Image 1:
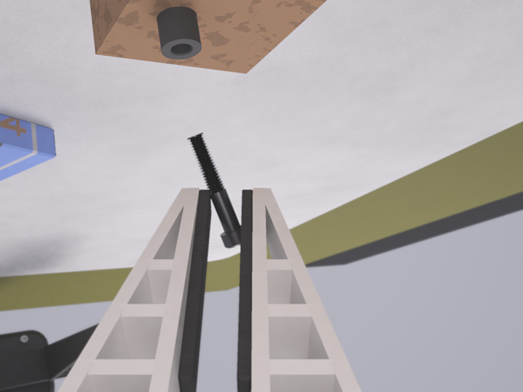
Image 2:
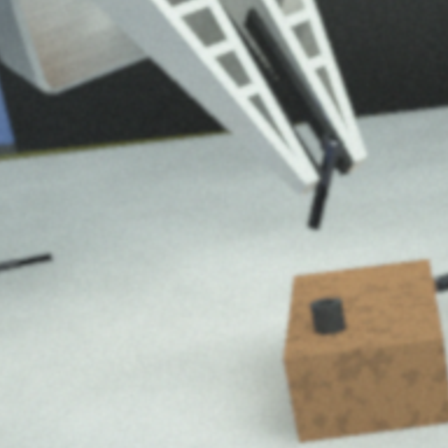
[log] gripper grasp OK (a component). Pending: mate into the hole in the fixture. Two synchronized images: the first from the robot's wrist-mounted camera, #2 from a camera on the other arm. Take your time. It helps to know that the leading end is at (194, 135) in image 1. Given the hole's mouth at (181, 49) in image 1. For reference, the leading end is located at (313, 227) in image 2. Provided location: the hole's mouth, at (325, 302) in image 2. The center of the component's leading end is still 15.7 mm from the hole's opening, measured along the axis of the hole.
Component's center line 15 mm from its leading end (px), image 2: (329, 159)
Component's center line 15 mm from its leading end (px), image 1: (228, 219)
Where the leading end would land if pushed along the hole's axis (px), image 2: (326, 302)
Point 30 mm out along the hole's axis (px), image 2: (300, 156)
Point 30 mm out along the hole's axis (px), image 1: (207, 219)
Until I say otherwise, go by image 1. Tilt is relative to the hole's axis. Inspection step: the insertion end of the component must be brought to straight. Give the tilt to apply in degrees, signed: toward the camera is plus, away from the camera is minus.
-20.9°
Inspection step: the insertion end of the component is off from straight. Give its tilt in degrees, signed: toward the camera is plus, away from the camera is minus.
20.9°
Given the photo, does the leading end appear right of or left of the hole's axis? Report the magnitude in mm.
Right, 0.1 mm
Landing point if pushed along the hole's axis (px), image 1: (182, 49)
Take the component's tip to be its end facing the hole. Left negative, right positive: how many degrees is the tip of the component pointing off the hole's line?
-13.4°
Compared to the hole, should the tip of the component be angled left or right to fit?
Right.
